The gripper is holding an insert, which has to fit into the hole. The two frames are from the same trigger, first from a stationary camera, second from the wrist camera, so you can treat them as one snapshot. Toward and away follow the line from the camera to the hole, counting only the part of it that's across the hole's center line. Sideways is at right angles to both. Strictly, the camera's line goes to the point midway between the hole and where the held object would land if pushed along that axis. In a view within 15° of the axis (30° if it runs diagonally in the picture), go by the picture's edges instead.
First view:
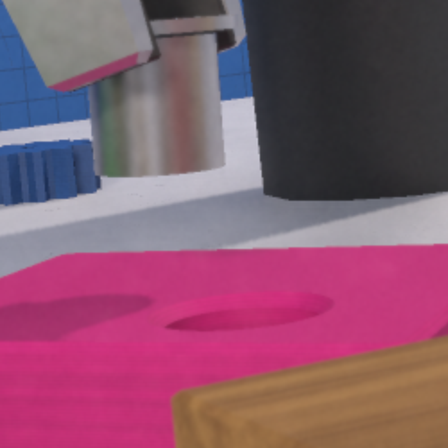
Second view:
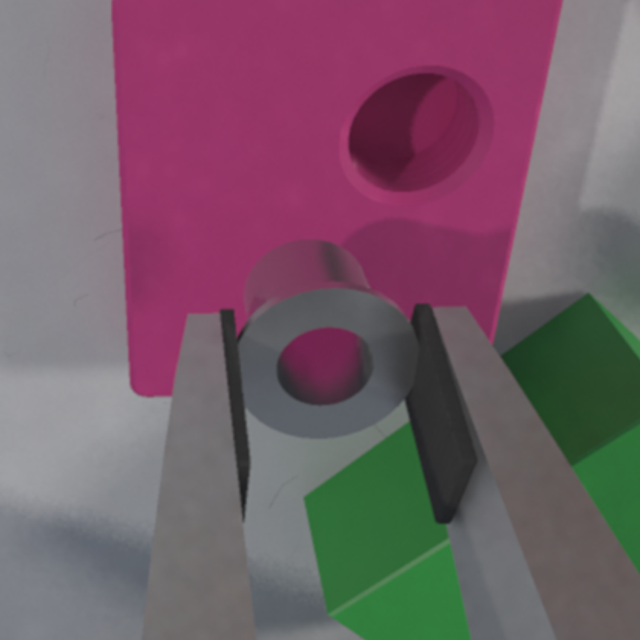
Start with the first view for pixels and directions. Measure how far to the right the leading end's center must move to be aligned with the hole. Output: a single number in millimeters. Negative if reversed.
9.5
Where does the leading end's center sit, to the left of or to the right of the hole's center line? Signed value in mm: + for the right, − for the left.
-9.5
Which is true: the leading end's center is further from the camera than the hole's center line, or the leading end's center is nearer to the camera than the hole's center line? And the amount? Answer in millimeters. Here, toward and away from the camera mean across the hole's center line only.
26.3 mm further
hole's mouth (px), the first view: (240, 310)
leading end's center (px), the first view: (160, 169)
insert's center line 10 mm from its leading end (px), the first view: (155, 104)
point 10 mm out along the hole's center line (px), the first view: (233, 237)
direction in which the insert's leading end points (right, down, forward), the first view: [0.08, 1.00, 0.02]
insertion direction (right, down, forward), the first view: [0.10, 0.99, 0.02]
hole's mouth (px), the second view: (415, 138)
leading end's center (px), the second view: (304, 292)
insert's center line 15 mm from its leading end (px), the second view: (317, 339)
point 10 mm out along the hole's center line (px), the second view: (430, 162)
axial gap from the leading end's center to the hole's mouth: 17.8 mm
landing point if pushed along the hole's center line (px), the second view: (290, 243)
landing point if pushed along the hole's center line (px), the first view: (171, 283)
